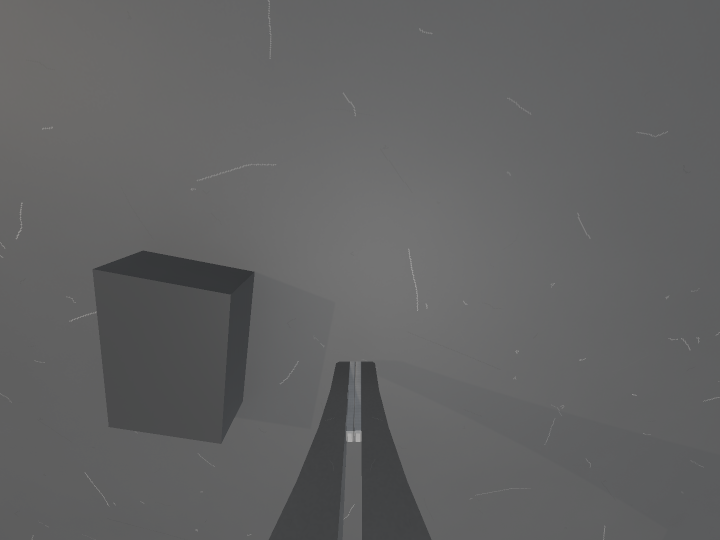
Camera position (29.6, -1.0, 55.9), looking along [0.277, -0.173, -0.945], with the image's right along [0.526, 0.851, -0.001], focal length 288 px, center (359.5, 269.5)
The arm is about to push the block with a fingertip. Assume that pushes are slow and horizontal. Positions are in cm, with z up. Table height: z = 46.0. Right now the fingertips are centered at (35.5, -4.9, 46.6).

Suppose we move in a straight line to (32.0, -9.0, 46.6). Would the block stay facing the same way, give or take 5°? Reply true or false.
true
